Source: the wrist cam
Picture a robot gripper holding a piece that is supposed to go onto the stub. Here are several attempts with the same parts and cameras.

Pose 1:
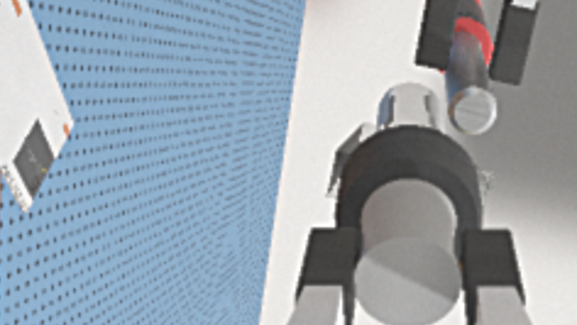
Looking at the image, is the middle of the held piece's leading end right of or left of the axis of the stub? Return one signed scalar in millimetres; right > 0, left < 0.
-17

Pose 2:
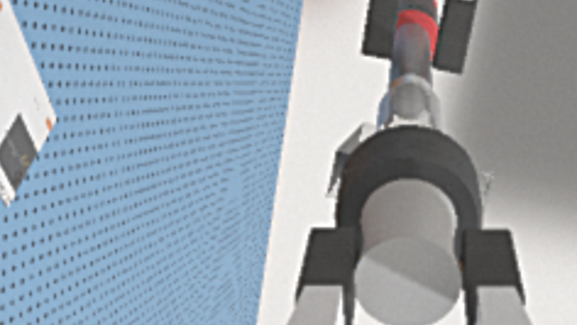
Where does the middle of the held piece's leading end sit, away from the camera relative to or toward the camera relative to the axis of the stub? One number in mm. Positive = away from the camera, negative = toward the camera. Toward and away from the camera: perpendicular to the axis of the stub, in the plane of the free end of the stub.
0
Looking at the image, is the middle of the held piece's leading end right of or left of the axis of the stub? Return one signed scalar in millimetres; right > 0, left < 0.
0

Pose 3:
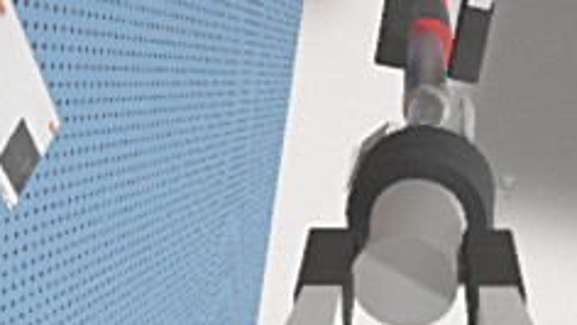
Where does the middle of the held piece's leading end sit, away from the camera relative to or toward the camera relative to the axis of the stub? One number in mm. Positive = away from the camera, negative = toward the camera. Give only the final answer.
-1
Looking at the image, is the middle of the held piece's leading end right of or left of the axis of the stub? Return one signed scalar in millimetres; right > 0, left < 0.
4

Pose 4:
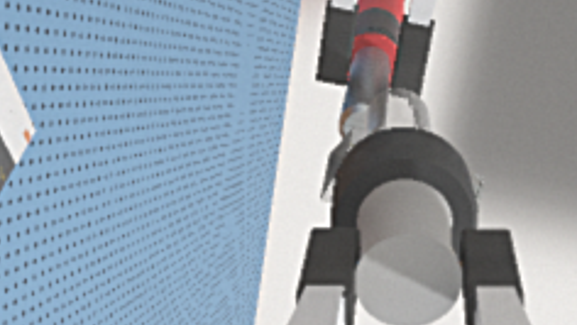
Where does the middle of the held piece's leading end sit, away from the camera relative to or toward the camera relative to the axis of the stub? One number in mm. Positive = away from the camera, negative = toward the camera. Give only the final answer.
-5
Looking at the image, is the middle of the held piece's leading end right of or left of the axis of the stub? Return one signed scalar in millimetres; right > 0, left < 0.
9

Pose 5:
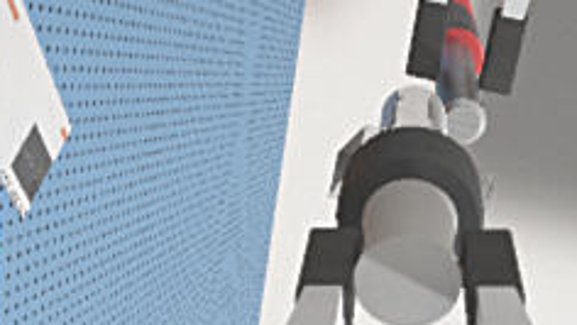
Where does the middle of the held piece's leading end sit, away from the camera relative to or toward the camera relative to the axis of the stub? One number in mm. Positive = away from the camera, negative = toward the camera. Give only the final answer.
-3
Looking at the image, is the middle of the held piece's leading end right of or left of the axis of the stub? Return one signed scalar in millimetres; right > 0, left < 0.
-13

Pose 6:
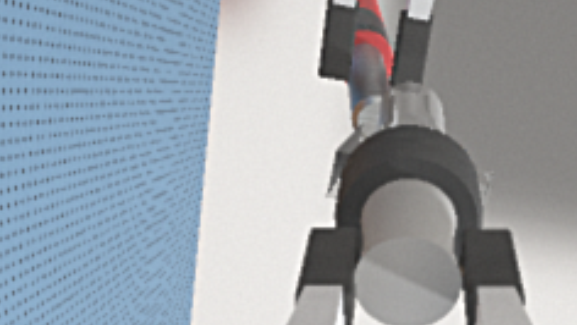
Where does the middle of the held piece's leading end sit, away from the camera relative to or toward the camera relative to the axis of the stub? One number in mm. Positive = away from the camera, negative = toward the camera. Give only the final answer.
-3
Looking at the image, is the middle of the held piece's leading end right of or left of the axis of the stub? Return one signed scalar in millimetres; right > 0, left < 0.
10

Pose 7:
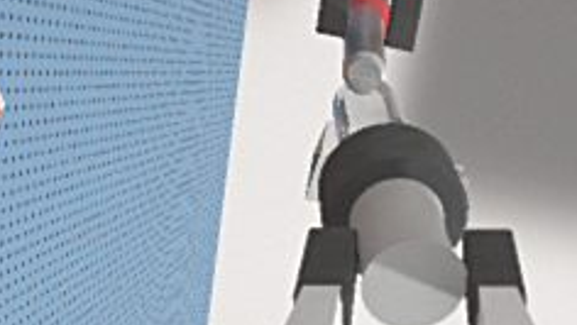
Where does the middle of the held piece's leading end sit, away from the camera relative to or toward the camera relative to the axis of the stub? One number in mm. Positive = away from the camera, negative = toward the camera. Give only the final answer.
0
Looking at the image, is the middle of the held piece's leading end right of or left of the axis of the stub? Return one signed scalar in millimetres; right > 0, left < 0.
0

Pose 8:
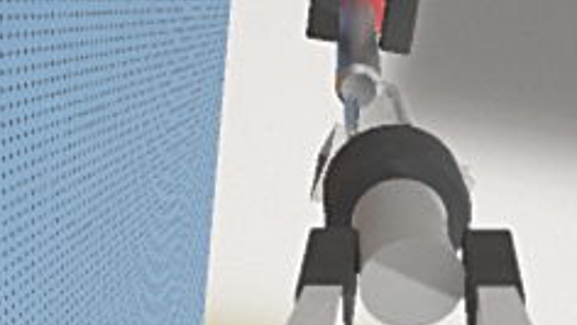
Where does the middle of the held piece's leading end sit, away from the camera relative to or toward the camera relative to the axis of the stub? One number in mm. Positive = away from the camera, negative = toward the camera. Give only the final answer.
1
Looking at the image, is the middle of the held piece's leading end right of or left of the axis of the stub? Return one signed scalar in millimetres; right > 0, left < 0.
4
